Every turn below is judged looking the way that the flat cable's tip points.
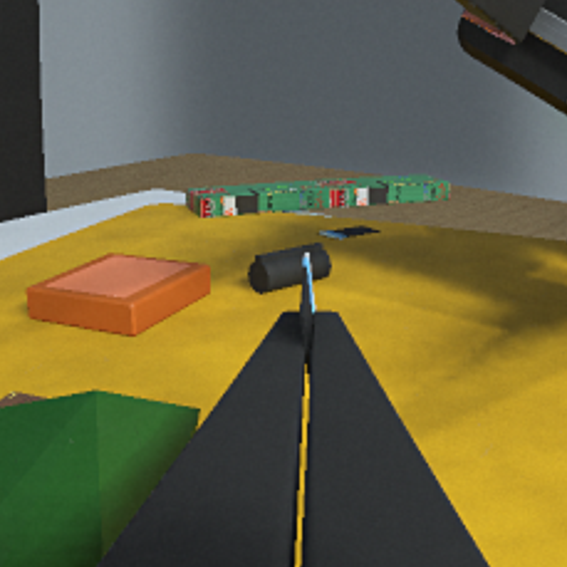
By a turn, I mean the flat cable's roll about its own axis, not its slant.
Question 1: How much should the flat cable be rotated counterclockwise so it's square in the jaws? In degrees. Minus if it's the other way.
-7
